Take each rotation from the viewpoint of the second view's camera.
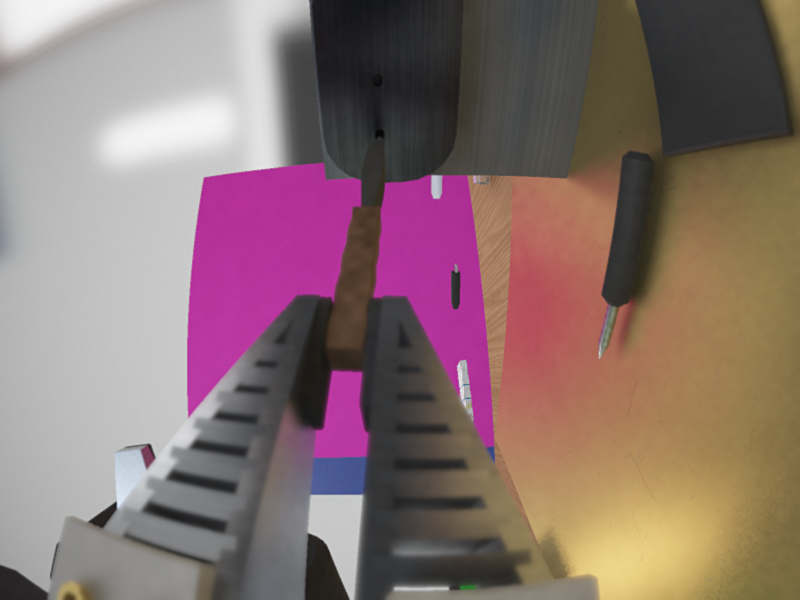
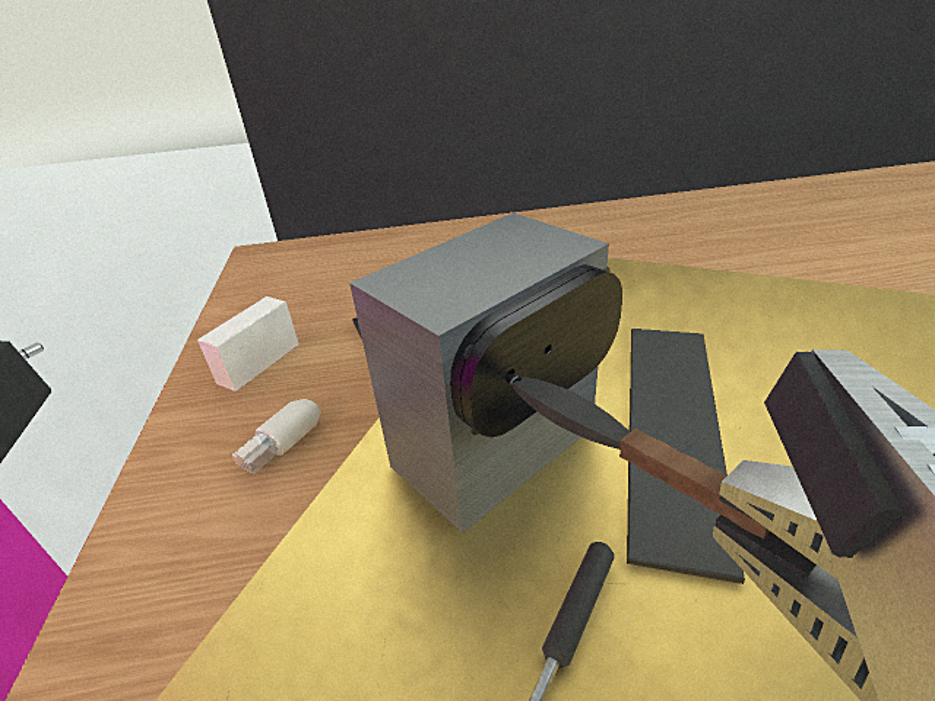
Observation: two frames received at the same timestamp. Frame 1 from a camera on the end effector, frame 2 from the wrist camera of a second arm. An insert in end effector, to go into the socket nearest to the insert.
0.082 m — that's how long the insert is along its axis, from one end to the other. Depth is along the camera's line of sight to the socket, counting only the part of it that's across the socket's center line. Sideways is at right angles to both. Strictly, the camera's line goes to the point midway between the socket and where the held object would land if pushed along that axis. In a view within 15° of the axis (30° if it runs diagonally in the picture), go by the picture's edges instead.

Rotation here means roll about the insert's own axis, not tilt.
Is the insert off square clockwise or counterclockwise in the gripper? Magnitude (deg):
0.0°
